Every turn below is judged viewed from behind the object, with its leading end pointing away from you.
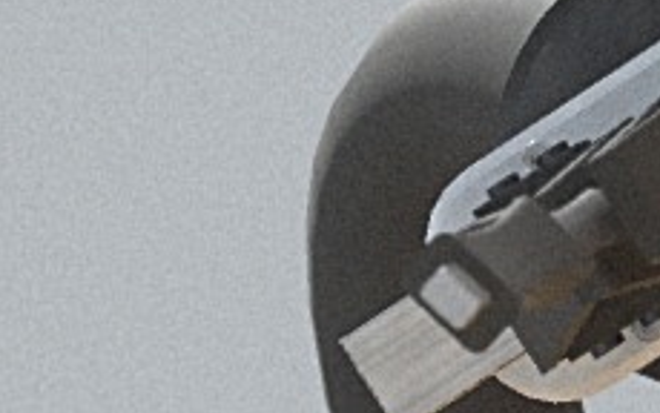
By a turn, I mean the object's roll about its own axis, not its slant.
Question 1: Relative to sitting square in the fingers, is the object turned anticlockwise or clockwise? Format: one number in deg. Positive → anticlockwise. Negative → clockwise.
-14
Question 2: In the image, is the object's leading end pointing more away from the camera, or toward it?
toward
